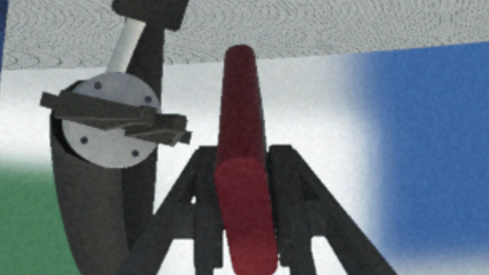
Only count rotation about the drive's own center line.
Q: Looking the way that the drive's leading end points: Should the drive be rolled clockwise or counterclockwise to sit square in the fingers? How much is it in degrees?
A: 9° clockwise
